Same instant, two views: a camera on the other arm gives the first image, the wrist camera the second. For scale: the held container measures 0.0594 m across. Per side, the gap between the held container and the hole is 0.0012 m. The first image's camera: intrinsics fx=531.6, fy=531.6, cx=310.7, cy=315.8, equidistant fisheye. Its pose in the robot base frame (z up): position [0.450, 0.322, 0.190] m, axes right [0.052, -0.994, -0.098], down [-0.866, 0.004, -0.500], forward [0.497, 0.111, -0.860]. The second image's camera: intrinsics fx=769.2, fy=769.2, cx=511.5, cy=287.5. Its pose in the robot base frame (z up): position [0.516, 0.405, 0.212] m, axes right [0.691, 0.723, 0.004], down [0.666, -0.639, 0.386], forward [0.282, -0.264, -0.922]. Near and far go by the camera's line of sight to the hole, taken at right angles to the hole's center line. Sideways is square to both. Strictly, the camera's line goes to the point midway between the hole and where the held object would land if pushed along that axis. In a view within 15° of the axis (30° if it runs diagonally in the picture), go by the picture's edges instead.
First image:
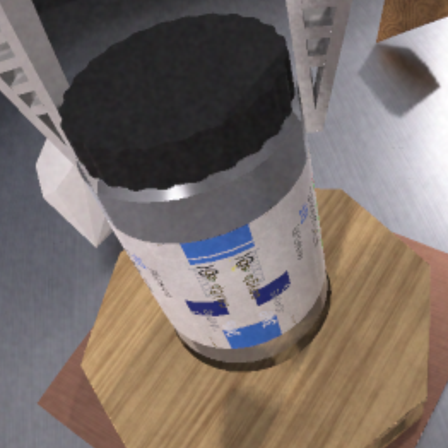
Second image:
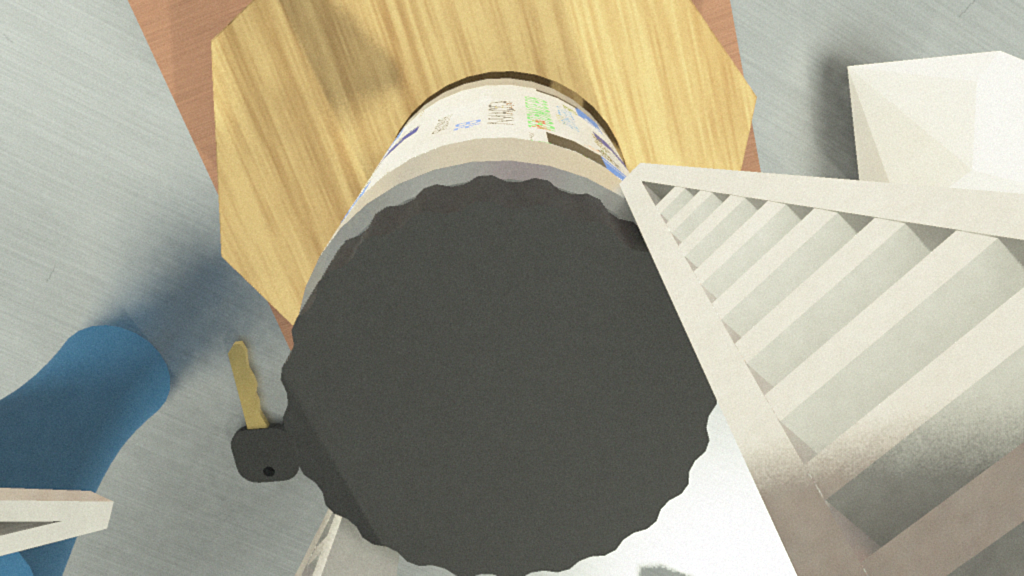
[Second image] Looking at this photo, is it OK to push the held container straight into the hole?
Yes. It's lined up and straight, so slide it straight in.
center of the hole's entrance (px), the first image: (249, 297)
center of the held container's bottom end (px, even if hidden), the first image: (247, 291)
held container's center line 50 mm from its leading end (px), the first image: (213, 200)
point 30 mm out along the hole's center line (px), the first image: (231, 249)
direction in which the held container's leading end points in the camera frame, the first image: [0.10, 0.50, 0.86]
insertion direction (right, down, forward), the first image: [0.10, 0.50, 0.86]
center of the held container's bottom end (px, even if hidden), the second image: (502, 201)
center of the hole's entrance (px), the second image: (505, 197)
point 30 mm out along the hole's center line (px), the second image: (505, 236)
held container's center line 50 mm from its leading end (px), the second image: (501, 277)
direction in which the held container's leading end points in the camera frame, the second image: [-0.01, -0.39, 0.92]
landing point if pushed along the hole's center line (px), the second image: (503, 196)
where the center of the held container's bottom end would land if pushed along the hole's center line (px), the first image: (249, 298)
